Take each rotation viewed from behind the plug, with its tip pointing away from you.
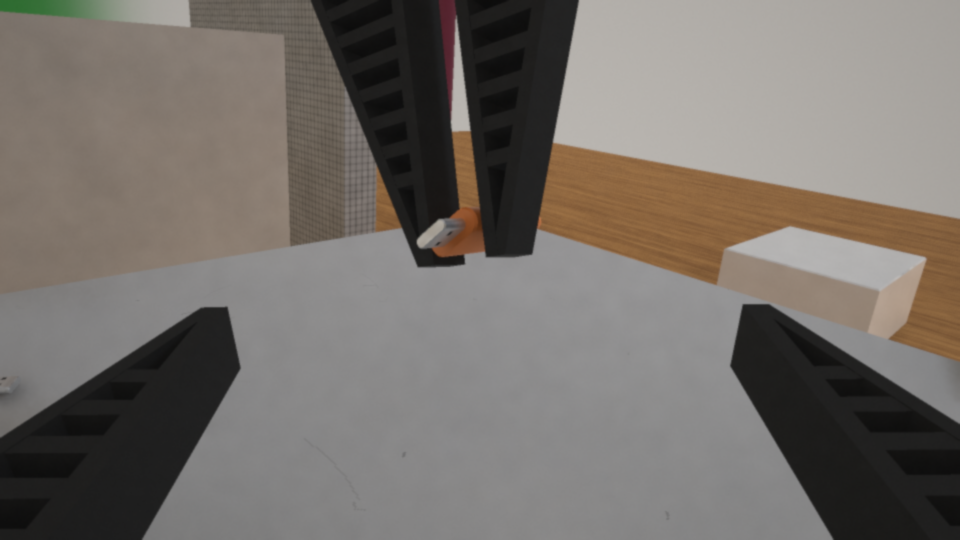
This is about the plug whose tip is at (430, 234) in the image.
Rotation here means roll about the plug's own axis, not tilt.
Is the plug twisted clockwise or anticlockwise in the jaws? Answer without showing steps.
Clockwise
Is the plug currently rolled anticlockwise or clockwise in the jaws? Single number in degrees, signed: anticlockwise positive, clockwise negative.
-26
